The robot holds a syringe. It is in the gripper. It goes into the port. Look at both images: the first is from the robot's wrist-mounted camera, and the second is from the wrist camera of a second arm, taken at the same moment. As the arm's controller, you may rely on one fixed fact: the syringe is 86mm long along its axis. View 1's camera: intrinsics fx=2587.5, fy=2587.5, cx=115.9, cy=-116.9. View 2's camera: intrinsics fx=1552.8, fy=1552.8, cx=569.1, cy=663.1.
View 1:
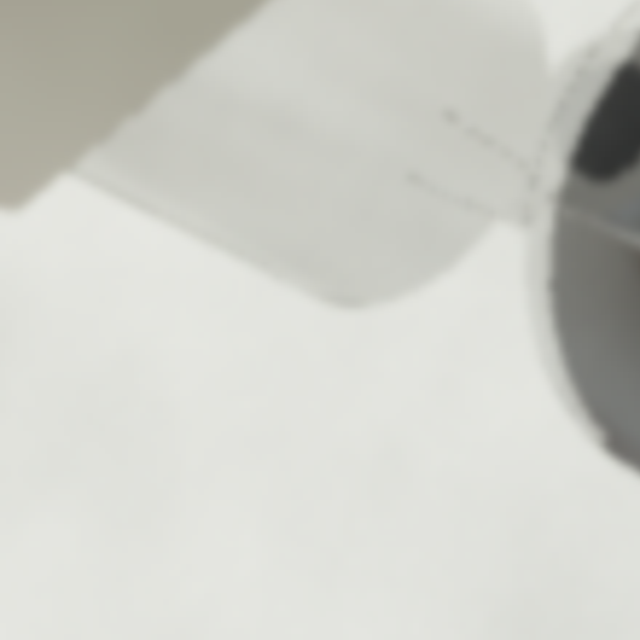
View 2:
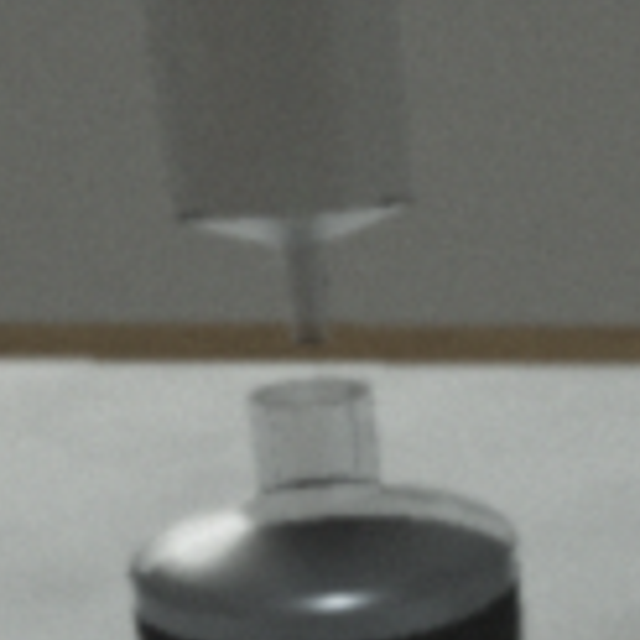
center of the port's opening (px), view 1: (607, 120)
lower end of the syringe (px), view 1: (526, 201)
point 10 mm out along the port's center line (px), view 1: (507, 67)
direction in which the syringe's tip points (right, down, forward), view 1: [0.72, 0.43, 0.54]
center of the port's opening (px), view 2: (309, 392)
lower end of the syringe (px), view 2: (311, 340)
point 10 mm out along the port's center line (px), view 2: (299, 292)
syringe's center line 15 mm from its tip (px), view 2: (292, 174)
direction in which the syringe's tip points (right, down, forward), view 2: [0.06, 0.94, 0.35]
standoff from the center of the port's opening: 6.7 mm
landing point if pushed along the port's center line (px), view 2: (318, 410)
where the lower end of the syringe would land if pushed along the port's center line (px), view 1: (594, 234)
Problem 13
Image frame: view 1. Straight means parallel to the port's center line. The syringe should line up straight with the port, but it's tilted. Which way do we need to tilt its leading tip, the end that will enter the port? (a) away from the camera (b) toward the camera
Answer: a
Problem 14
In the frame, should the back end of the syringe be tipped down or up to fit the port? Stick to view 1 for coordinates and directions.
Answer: down
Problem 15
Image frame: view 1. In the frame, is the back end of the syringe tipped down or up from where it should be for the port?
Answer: up
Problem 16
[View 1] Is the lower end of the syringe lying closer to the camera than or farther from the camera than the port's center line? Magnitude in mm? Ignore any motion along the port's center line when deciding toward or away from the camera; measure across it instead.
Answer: 3.3 mm closer
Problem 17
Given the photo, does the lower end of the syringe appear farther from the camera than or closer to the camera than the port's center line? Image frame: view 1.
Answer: closer
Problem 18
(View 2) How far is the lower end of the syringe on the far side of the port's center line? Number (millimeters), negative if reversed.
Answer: -7.6
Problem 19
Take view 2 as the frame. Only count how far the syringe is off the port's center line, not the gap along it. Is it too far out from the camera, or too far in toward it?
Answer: Too far in toward the camera, 7.6 mm.
